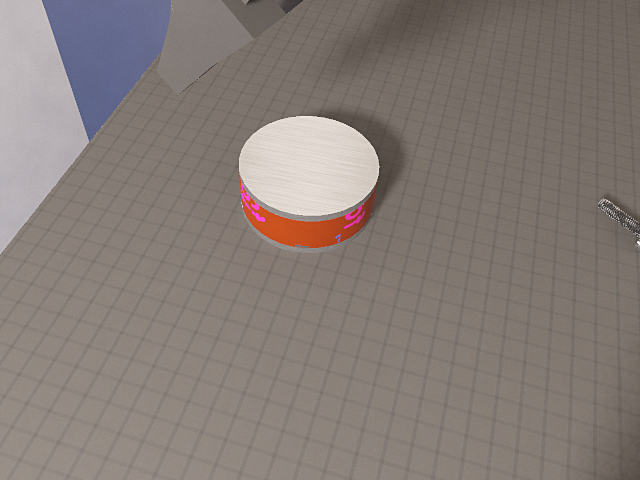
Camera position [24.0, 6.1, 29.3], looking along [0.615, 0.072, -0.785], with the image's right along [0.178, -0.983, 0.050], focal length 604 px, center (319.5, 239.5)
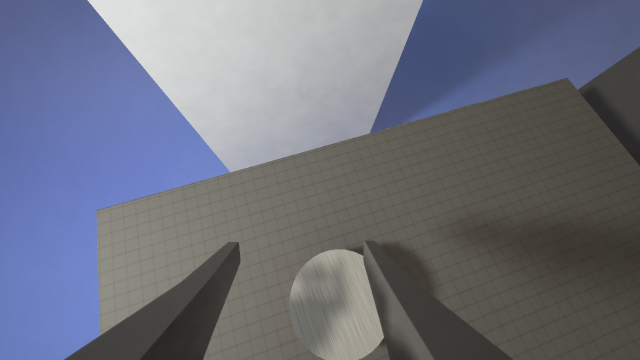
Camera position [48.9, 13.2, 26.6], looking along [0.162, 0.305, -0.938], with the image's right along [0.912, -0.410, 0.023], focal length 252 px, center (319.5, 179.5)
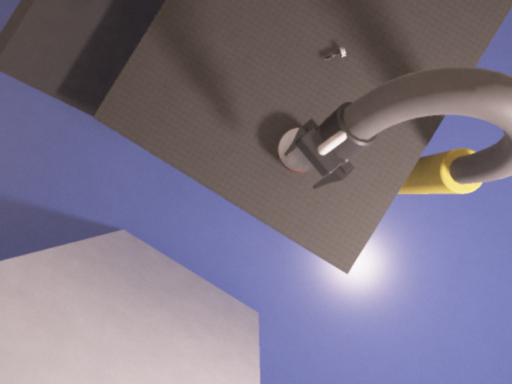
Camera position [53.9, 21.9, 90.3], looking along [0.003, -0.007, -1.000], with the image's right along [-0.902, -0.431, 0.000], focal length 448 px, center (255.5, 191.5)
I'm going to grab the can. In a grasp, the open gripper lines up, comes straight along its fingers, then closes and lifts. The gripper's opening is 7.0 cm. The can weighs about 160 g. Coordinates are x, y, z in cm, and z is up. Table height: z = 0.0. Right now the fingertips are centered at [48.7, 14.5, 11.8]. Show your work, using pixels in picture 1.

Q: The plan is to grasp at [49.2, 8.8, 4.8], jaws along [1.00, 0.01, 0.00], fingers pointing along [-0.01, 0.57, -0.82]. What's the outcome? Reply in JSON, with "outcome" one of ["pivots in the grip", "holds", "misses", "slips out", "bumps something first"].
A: Open fingertips: [320, 203] and [339, 120]
Their height above the table: 4.8 cm
Way in: clear.
Between the pads: nothing. They close 1.1 cm short of it.
Answer: {"outcome": "misses"}
